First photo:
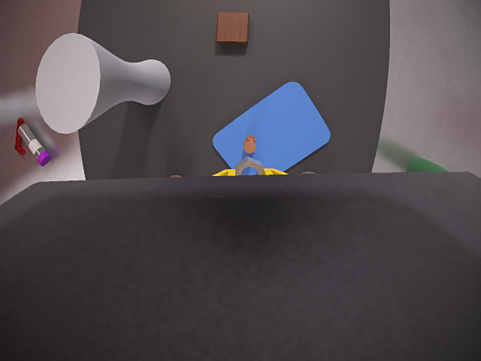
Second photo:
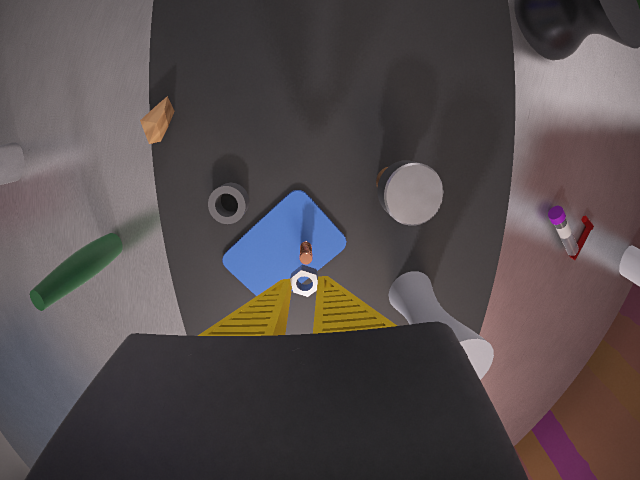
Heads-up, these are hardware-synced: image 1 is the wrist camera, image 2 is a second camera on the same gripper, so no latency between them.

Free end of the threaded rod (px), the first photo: (249, 147)
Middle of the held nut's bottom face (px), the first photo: (249, 170)
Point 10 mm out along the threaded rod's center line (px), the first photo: (249, 152)
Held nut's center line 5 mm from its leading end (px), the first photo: (249, 173)
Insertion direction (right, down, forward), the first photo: [0.06, -0.38, 0.92]
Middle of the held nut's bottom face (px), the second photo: (305, 277)
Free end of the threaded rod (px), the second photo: (306, 258)
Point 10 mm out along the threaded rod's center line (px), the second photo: (306, 265)
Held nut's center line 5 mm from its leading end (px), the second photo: (304, 282)
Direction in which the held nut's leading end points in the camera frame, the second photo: [0.02, -0.35, 0.94]
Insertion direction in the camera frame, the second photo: [-0.05, -0.34, 0.94]
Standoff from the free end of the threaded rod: 31.5 mm
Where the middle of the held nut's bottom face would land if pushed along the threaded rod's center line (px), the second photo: (305, 253)
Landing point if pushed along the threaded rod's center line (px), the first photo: (250, 153)
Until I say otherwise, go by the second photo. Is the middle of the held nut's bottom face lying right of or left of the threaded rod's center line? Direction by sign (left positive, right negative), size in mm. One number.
0.5
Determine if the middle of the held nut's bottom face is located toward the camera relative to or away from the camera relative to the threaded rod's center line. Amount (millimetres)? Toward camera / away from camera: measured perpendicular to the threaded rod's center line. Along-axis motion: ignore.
Toward, 3.5 mm
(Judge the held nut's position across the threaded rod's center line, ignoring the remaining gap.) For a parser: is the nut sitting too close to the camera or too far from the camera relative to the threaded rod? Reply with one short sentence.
It is too close to the camera.
